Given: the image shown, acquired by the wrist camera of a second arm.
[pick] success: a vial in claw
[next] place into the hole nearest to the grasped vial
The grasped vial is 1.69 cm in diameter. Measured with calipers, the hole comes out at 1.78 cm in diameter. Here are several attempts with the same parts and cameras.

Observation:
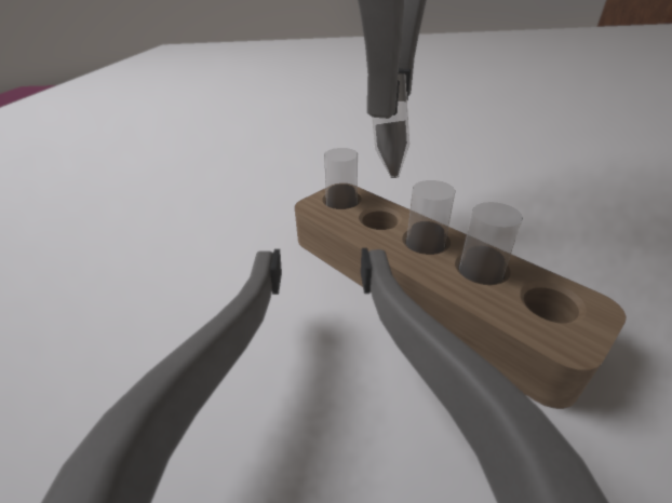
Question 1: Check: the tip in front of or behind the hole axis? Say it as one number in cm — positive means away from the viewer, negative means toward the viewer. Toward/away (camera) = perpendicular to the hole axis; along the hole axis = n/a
1.56
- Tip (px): (394, 177)
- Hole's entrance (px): (380, 217)
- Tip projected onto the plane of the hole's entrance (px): (392, 202)
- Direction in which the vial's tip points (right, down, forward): [0.14, 0.94, 0.31]
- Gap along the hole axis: 1.44 cm

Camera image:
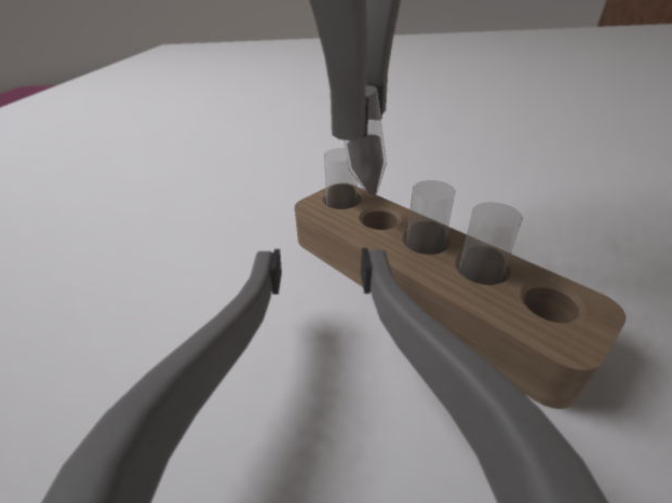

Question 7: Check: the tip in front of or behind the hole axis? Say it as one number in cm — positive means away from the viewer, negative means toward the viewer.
-0.32
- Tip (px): (372, 194)
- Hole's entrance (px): (380, 217)
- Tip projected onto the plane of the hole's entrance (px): (371, 220)
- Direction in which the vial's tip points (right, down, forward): [0.23, 0.77, 0.59]
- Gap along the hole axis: 1.47 cm

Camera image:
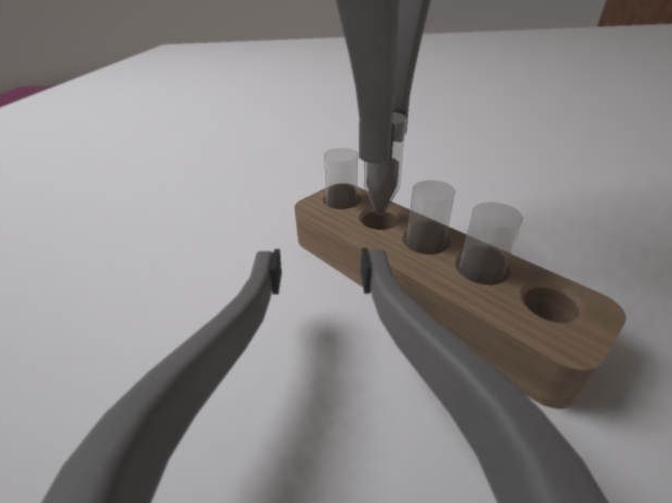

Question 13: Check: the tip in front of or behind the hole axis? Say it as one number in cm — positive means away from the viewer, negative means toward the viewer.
0.00
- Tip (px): (380, 213)
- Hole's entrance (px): (380, 217)
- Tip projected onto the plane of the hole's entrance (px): (380, 217)
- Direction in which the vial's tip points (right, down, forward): [0.05, 0.80, 0.60]
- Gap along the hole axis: 0.28 cm

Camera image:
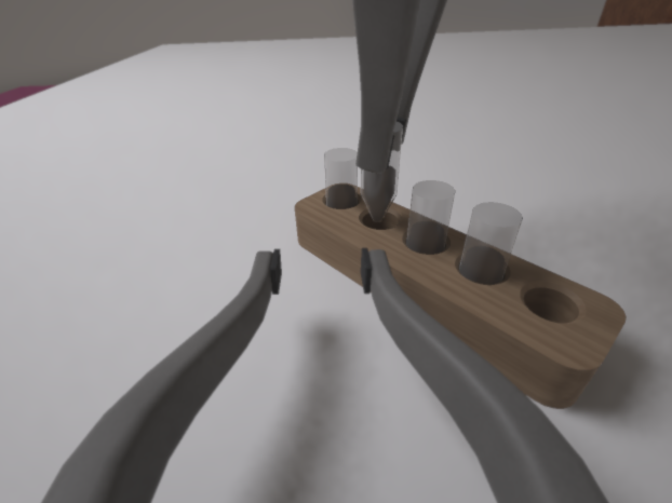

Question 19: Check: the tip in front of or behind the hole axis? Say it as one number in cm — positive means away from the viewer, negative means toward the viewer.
-0.25
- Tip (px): (377, 220)
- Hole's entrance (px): (380, 217)
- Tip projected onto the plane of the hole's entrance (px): (377, 220)
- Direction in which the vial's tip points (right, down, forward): [0.05, 0.80, 0.60]
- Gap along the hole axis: 0.01 cm

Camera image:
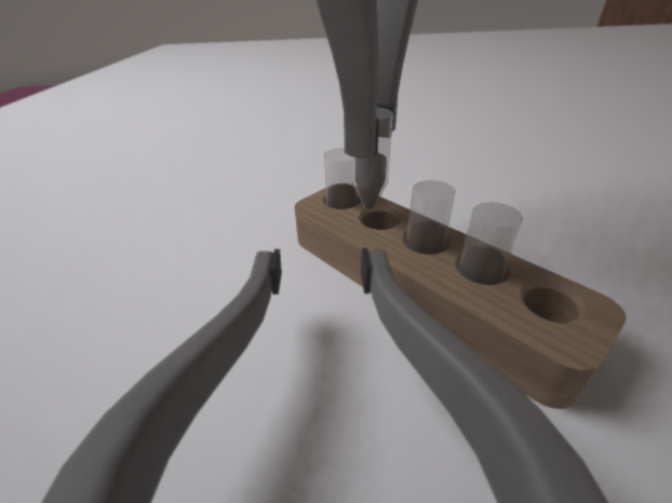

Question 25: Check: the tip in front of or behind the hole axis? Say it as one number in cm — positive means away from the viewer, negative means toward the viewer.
0.19
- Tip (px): (369, 208)
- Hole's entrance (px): (380, 217)
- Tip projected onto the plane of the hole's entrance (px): (369, 215)
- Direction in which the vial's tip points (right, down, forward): [0.05, 0.80, 0.60]
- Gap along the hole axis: 0.41 cm

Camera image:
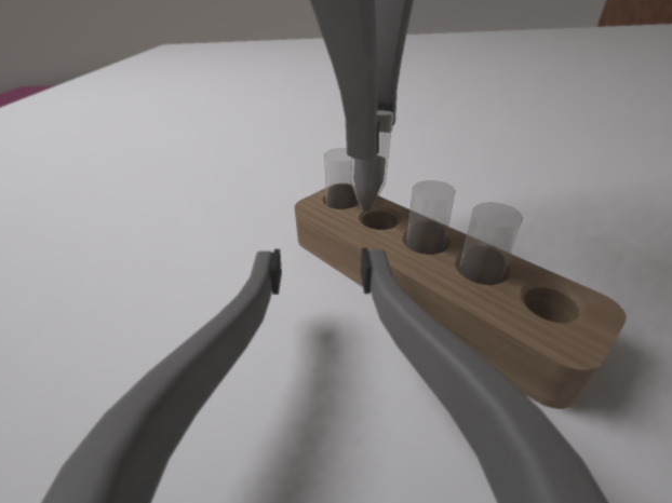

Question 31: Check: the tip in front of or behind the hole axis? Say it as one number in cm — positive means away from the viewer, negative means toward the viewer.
0.11
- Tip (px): (365, 211)
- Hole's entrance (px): (380, 217)
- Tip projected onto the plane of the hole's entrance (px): (365, 216)
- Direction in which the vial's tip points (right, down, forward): [-0.02, 0.89, 0.45]
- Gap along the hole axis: 0.30 cm
